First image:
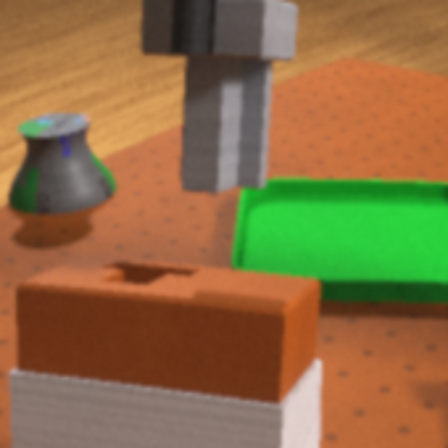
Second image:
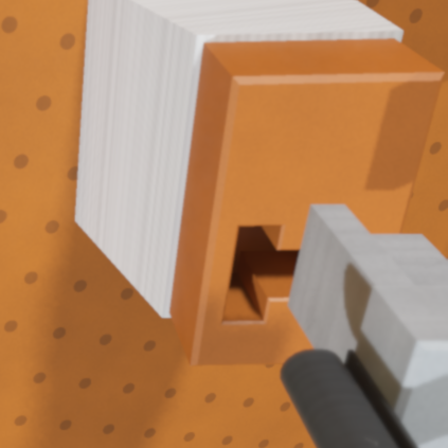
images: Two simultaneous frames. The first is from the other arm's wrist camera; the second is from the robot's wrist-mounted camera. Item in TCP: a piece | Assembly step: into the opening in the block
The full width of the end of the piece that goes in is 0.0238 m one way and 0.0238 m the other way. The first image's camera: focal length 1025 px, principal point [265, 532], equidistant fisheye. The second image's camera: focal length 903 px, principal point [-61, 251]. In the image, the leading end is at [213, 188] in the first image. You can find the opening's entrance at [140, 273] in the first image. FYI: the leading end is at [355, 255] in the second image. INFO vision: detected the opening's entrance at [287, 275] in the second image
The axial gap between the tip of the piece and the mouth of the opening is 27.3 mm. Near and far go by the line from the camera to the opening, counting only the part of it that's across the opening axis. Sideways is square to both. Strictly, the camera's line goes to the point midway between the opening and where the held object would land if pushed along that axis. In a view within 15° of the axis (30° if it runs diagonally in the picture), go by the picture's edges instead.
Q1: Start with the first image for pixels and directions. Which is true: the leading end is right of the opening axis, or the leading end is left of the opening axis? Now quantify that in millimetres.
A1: Right, 20 mm

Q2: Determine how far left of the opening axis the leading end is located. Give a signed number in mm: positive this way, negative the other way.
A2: -20

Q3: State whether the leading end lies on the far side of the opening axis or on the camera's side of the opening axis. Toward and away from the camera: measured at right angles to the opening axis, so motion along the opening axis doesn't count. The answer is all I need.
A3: Camera's side

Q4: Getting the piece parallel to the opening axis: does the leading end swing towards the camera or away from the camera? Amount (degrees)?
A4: Towards, 0.4 degrees
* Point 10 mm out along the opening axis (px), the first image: [141, 240]
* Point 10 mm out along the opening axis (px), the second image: [302, 297]
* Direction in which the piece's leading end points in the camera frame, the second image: [-0.01, -0.50, 0.87]
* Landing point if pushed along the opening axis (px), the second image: [308, 195]
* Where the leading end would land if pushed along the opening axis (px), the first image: [209, 281]
